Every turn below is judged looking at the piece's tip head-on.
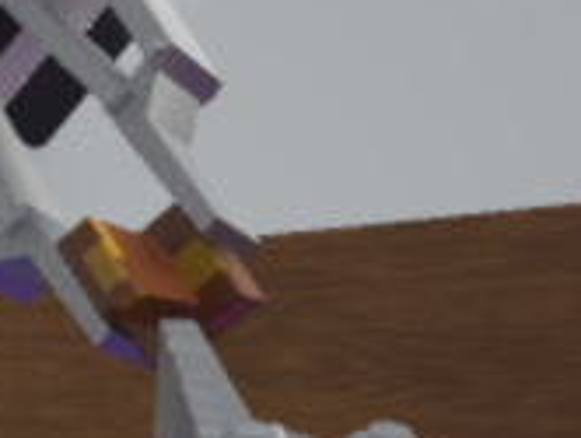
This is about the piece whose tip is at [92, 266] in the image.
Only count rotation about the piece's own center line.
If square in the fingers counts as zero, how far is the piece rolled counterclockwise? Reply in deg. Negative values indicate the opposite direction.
-8
